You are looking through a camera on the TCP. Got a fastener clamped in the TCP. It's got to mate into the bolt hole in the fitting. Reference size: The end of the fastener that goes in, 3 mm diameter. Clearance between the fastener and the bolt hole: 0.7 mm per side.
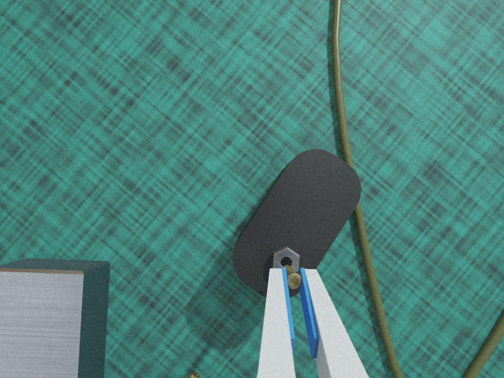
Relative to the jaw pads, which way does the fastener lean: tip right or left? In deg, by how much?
0.0 degrees
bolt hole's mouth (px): (286, 262)
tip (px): (287, 268)
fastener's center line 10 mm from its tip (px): (290, 274)
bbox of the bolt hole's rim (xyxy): [280, 256, 292, 268]
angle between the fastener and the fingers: 27.6 degrees
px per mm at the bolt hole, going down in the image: 2.6
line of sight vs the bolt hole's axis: 12.6 degrees
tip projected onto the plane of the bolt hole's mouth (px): (285, 265)
